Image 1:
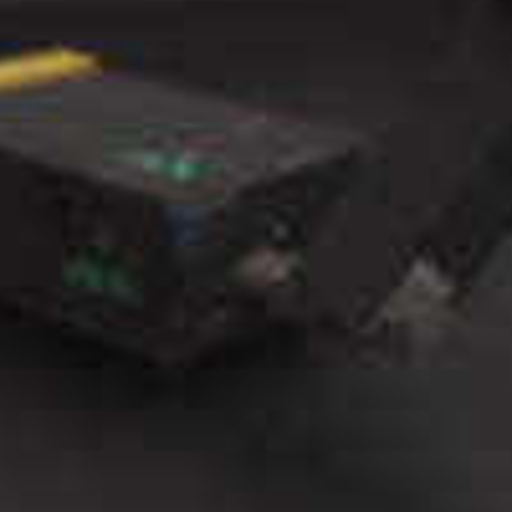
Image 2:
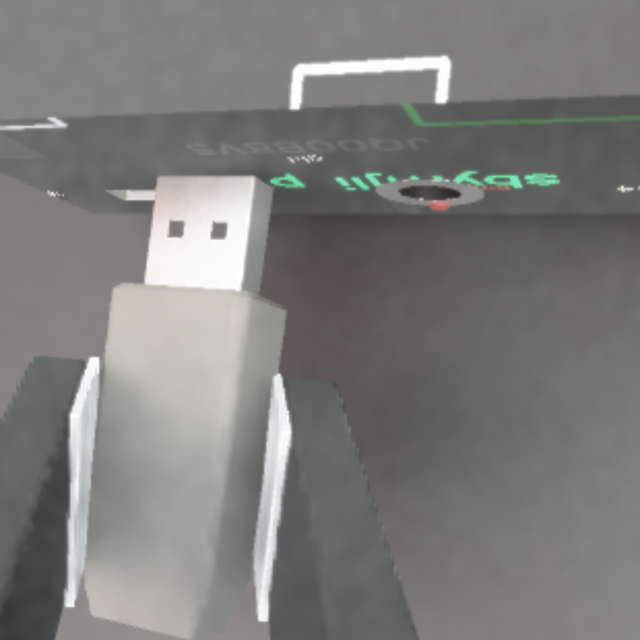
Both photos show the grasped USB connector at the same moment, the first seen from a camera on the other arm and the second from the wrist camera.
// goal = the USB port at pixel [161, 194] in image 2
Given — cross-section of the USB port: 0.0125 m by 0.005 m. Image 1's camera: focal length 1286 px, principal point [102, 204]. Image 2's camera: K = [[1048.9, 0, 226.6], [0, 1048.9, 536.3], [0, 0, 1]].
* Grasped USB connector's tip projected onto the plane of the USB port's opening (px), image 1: [247, 266]
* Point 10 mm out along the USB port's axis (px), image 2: [154, 281]
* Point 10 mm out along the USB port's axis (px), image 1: [252, 323]
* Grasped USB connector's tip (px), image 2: [215, 180]
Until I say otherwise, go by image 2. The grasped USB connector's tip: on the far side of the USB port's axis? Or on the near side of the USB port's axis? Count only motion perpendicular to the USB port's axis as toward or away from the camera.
Near side
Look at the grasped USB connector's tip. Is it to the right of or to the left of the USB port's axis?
Right
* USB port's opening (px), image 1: [217, 310]
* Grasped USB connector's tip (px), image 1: [249, 267]
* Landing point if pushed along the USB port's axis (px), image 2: [215, 176]
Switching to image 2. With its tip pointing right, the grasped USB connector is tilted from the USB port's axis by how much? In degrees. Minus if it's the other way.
2.9
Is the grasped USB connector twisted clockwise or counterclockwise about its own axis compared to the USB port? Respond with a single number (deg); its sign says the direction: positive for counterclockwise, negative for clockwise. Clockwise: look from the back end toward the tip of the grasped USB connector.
6.5
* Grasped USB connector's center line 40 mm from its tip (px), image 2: [166, 552]
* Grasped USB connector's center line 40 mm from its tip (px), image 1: [396, 316]
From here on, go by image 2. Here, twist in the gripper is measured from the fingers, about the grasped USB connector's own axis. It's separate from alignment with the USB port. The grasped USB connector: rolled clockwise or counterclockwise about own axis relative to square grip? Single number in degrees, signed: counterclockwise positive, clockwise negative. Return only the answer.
31.6
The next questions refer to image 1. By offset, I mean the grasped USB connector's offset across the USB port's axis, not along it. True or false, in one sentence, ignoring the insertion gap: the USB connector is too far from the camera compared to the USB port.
True, it is too far from the camera.
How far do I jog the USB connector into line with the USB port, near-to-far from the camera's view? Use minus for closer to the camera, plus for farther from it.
-5.7 mm
